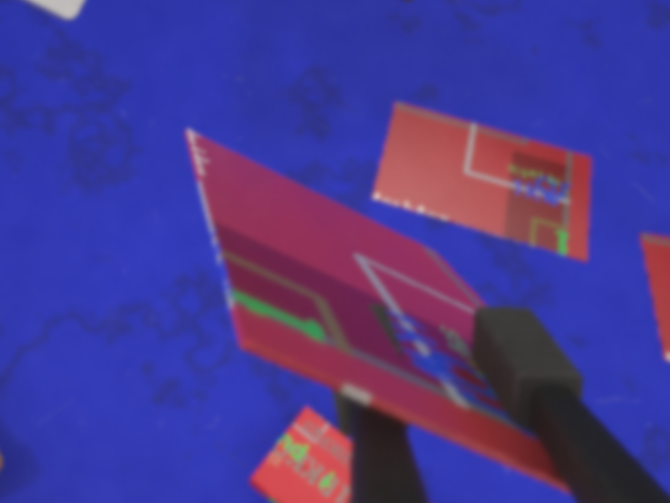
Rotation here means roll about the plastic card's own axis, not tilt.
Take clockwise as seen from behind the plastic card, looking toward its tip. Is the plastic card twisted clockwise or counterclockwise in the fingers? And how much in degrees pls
Clockwise, 27°
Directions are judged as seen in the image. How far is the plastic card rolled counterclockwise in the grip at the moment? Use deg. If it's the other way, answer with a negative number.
-27
